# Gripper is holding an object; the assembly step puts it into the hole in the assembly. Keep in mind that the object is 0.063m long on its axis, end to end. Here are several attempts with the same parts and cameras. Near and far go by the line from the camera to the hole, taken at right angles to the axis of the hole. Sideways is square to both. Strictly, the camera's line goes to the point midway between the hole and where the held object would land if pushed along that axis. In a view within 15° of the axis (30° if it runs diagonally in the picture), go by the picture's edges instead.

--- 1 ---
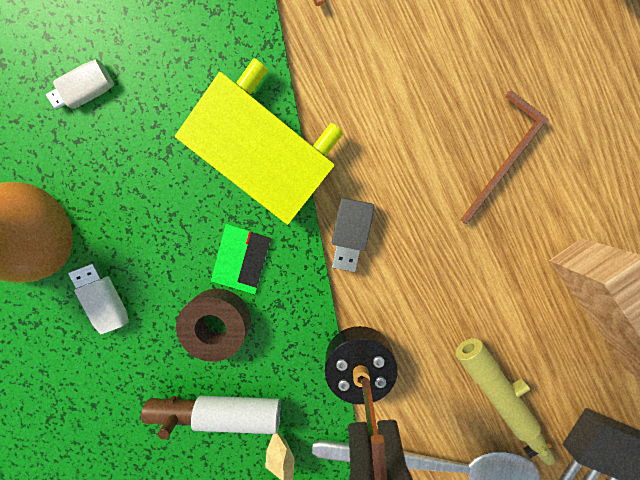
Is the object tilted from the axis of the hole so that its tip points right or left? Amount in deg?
0.0°
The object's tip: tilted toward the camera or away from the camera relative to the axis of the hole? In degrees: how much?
0.7° away

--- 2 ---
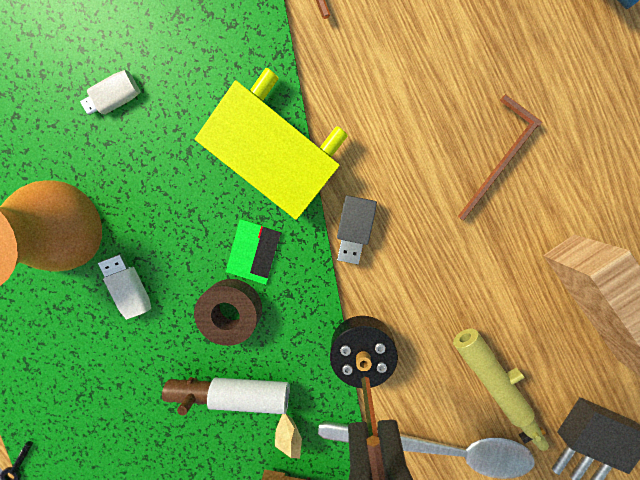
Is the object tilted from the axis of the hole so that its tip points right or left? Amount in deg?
2.0° left

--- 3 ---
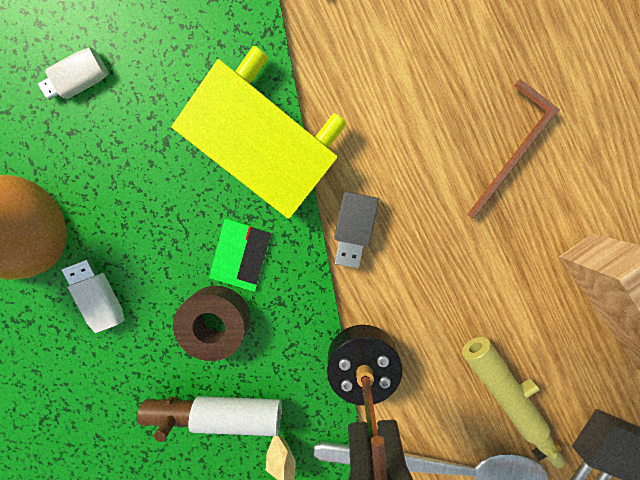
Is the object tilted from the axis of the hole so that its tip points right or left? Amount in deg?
0.0°
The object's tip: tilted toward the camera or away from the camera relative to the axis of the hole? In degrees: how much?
0.0°

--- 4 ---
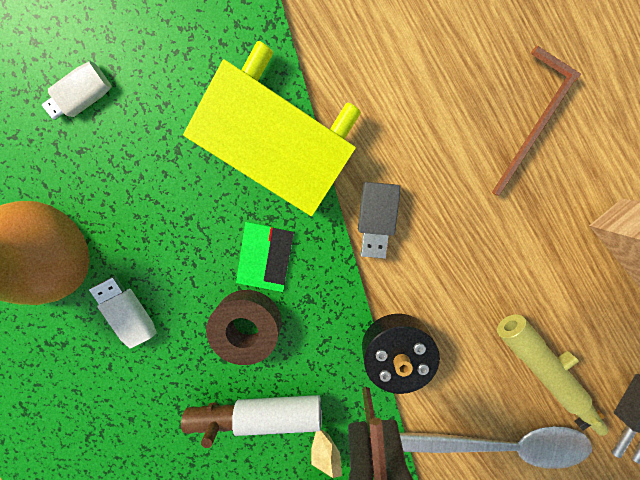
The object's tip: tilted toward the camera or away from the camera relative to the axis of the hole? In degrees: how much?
10.7° away

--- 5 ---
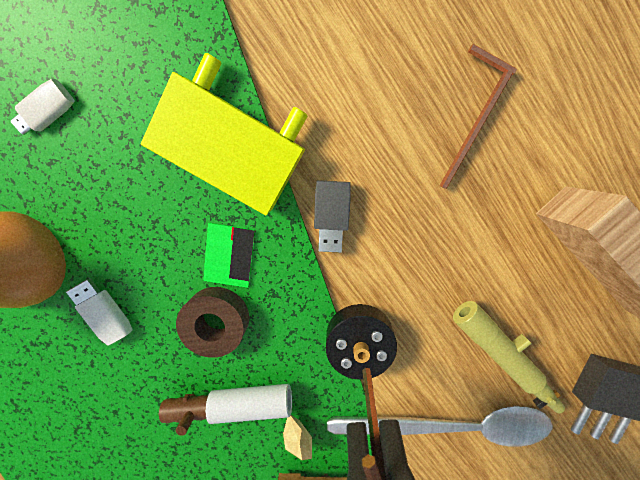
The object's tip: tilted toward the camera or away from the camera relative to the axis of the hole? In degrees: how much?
5.1° toward

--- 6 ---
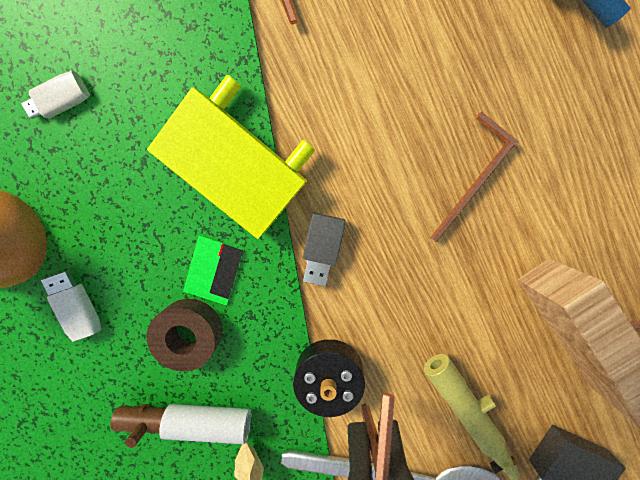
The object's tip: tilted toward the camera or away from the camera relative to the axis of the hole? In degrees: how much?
21.4° away

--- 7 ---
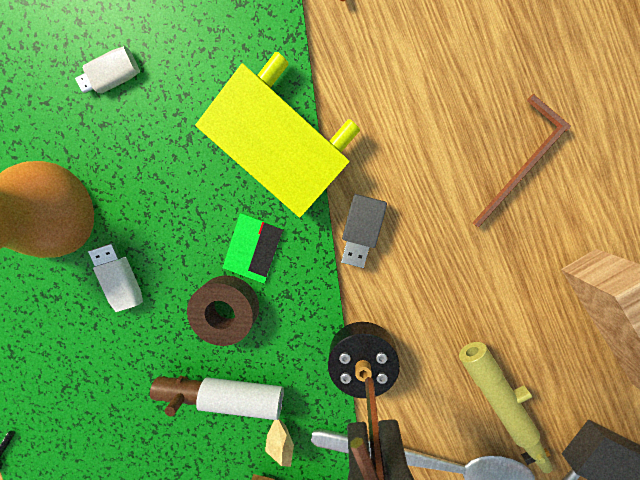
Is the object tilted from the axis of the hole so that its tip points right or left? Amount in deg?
0.9° left
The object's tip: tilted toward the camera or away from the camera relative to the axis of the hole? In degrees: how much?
1.3° away

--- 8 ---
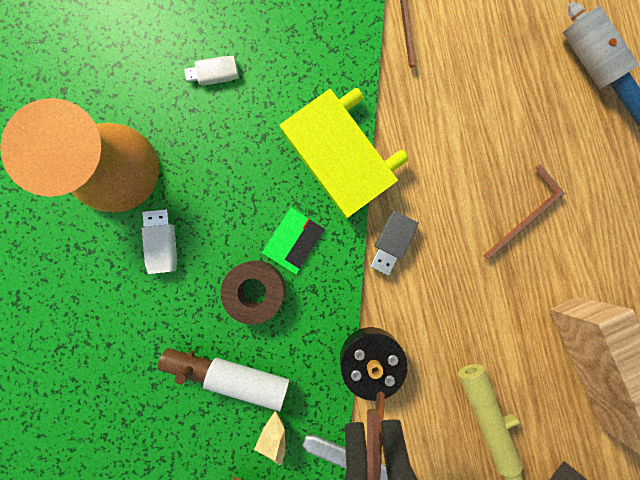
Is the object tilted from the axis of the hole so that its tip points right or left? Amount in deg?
10.4° right
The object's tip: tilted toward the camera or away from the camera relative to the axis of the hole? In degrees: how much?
4.8° away
